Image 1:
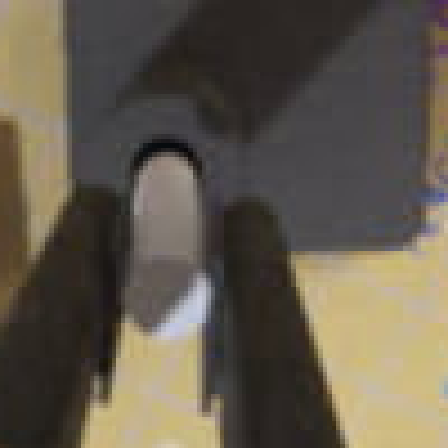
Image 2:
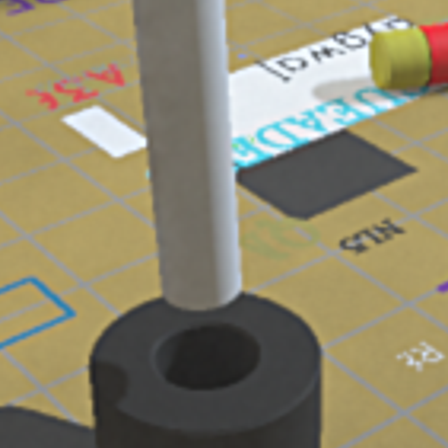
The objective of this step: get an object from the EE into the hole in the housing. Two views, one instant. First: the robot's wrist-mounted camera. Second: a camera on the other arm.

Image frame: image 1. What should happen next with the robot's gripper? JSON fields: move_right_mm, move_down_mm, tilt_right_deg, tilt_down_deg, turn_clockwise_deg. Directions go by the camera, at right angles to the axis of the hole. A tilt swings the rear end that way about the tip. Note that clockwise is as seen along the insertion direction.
{"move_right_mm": -0.2, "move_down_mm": 0.0, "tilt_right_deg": -1, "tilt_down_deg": 1, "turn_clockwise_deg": 0}

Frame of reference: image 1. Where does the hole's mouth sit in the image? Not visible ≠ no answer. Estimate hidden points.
(166, 171)

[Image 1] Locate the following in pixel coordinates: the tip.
(166, 182)

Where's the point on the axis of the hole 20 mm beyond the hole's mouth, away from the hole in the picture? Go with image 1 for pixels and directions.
(163, 198)

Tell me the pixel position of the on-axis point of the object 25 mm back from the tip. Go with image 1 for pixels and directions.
(166, 216)

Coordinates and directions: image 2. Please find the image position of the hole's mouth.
(205, 354)

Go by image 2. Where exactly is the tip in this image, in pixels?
(201, 286)

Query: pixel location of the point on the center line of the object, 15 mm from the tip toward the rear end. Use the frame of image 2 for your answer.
(190, 158)

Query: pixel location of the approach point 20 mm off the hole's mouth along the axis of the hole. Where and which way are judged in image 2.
(198, 192)

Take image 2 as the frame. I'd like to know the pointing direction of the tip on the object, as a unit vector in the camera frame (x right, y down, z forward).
[0.03, 0.84, 0.54]

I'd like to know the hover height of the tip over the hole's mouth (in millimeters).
8.8

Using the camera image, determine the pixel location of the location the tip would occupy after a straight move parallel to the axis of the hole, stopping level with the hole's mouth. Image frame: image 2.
(204, 354)

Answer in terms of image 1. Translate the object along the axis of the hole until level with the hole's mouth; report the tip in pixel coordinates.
(167, 171)
